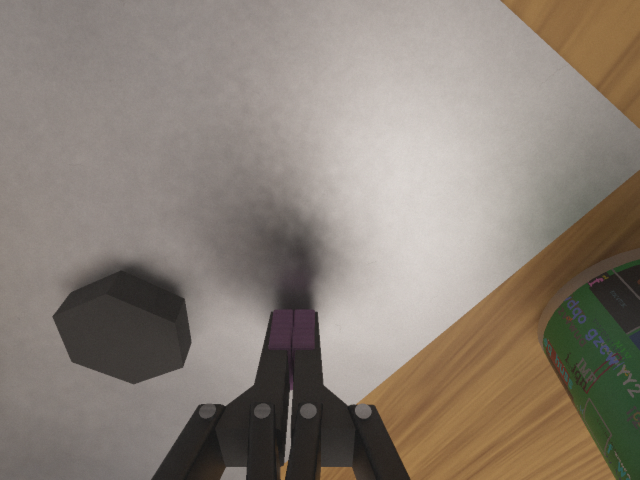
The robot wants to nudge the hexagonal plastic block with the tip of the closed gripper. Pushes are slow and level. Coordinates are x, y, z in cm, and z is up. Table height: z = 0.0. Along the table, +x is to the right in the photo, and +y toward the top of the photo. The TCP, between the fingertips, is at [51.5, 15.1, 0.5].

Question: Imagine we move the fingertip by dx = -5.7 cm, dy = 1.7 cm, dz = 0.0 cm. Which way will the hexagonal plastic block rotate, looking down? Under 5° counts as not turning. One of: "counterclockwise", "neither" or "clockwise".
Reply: counterclockwise

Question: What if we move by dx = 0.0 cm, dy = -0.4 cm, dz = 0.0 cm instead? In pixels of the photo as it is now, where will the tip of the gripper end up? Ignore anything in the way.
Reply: [295, 338]

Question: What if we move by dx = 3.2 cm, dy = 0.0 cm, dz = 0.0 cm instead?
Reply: [381, 331]

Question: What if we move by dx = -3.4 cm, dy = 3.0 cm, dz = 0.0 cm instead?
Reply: [189, 269]
